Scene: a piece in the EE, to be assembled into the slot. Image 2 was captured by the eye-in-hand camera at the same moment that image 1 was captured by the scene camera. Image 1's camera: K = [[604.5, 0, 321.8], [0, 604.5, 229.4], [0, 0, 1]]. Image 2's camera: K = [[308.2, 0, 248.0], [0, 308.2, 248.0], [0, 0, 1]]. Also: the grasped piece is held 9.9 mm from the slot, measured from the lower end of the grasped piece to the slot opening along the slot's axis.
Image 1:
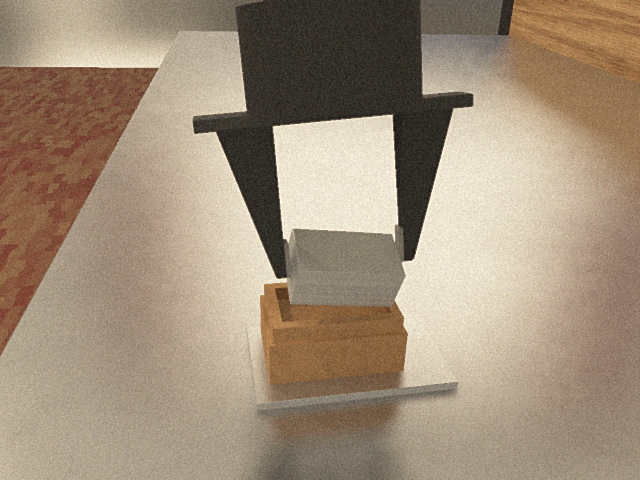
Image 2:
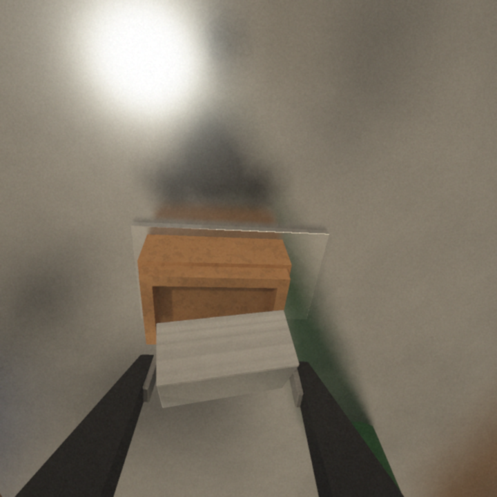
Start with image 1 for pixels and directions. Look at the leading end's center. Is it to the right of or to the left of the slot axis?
Right
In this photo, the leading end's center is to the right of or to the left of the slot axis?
Right
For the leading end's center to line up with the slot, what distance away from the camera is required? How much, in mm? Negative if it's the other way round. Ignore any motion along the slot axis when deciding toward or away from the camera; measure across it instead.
0
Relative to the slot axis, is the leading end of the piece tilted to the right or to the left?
Left
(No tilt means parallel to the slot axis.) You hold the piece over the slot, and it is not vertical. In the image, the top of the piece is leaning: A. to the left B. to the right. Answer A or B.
B
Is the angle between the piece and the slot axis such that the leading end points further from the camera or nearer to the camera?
Further
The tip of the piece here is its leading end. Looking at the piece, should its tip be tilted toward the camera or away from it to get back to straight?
toward
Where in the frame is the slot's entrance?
(331, 300)
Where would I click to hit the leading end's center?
(337, 284)
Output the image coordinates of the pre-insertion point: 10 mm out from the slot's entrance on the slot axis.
(332, 283)
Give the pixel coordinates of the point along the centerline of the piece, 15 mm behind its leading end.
(344, 263)
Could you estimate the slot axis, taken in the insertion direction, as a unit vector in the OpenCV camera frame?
[-0.03, 0.90, 0.44]
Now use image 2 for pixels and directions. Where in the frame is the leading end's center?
(220, 331)
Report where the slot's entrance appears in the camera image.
(215, 313)
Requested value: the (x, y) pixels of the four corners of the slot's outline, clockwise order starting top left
(152, 286), (277, 288), (268, 336), (156, 337)
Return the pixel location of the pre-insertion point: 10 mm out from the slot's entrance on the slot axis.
(215, 329)
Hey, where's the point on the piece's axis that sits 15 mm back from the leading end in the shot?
(225, 365)
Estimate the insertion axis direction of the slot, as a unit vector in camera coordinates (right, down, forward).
[-0.09, -0.53, 0.84]
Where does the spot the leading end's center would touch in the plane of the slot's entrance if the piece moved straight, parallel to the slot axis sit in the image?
(219, 315)
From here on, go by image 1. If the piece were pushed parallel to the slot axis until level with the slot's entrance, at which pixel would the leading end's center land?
(336, 300)
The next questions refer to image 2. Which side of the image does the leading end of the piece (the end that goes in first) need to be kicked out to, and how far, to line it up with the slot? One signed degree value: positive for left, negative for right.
-7°
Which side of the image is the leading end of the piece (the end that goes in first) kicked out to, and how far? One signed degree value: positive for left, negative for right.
7°
